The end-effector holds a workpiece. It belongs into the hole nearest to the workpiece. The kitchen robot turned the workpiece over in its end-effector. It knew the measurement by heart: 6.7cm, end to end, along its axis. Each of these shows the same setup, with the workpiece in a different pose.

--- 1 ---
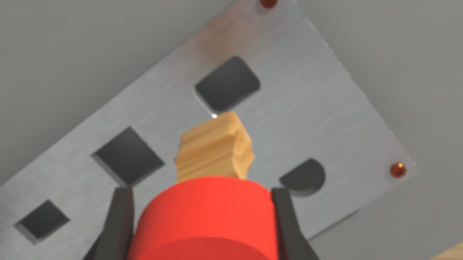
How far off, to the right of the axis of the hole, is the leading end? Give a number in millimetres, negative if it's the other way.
-2.5
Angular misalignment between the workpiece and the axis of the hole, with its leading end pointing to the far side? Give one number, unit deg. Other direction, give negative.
-1.5
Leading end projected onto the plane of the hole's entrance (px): [218, 94]
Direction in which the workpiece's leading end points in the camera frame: [0.09, -0.46, 0.88]

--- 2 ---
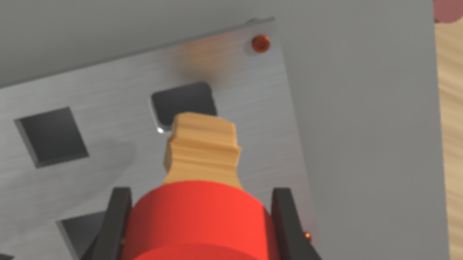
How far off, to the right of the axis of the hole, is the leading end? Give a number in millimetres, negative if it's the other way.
5.6
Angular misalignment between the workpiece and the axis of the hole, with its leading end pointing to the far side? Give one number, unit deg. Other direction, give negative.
0.0
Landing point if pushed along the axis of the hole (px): [202, 102]
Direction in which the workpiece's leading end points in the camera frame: [0.01, -0.48, 0.87]

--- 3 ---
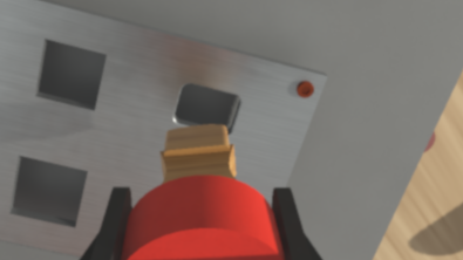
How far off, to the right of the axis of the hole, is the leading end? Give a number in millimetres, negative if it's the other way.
-3.5
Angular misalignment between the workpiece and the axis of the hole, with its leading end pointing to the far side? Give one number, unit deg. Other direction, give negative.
0.0
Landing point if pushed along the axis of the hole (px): [196, 113]
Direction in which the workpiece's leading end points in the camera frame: [-0.01, -0.41, 0.91]

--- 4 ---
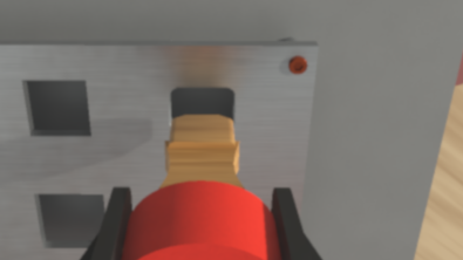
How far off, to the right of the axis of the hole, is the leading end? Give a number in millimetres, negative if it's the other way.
0.0
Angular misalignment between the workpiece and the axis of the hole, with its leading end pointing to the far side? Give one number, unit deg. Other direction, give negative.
0.0
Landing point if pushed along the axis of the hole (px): [202, 109]
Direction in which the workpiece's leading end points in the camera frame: [0.01, -0.48, 0.87]

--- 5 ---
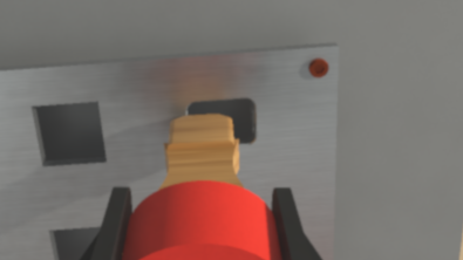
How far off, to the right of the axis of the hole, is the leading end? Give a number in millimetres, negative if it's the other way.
-5.6
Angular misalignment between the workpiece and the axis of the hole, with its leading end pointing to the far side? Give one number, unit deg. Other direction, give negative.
-6.0
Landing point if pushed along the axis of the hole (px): [201, 125]
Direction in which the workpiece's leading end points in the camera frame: [0.01, -0.48, 0.87]

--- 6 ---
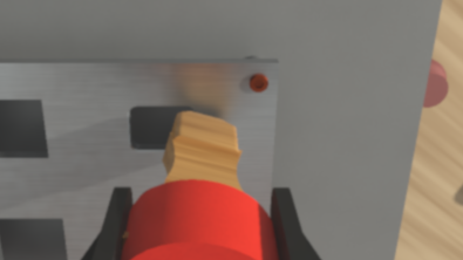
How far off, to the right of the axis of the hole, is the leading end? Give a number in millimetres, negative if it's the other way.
11.3
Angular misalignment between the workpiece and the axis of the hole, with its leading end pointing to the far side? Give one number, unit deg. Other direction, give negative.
-3.2
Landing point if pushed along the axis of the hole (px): [201, 121]
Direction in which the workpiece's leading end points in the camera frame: [0.01, -0.48, 0.87]

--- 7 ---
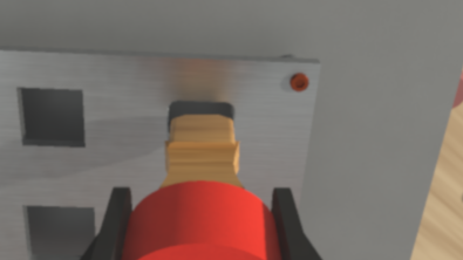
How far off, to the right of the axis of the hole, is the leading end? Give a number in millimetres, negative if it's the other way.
0.5
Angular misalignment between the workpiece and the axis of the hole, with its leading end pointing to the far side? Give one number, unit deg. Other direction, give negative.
-1.6
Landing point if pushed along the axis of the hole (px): [201, 117]
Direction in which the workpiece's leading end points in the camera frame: [0.01, -0.48, 0.87]

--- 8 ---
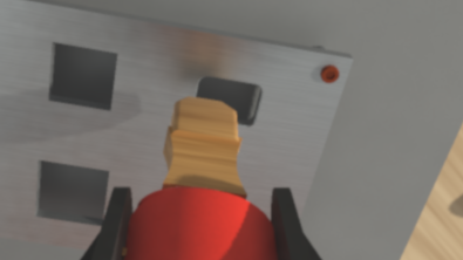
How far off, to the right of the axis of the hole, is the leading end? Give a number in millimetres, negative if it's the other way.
-7.2
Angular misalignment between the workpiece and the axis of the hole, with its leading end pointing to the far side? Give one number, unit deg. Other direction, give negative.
-7.7
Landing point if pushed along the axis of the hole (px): [202, 92]
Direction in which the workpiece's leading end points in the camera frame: [0.01, -0.60, 0.80]
